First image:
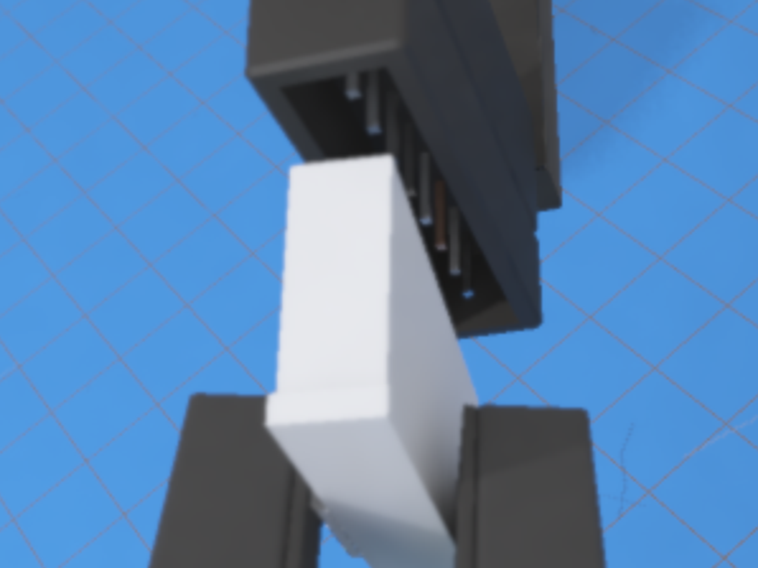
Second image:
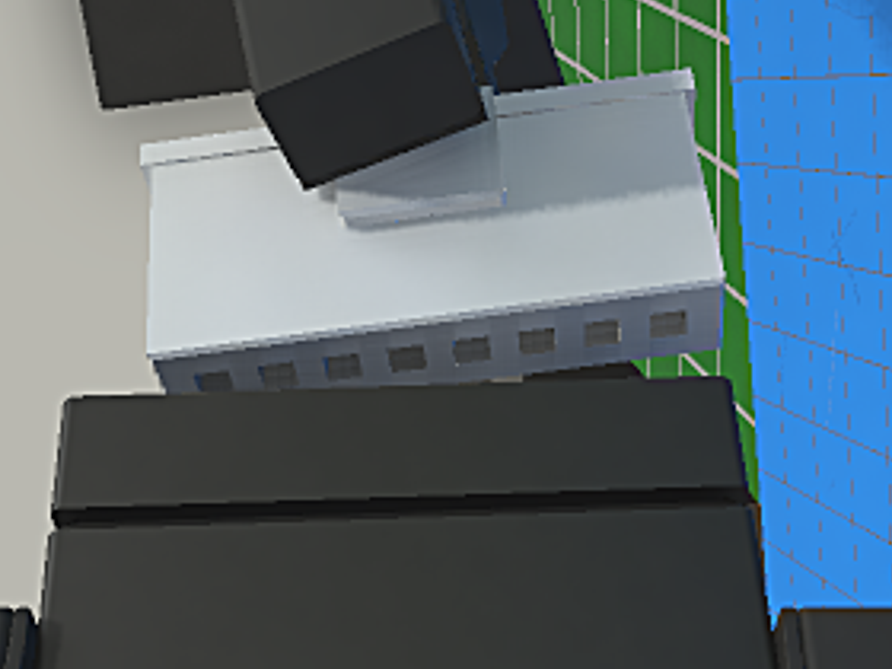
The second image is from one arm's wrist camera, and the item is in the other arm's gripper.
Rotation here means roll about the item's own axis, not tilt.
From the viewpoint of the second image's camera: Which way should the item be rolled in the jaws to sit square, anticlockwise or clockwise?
anticlockwise

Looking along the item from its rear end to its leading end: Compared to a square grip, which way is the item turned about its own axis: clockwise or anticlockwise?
anticlockwise

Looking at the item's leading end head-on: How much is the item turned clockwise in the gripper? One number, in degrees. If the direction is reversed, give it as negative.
12

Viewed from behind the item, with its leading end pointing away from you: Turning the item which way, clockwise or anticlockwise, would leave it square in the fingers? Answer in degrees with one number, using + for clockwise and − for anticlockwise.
12
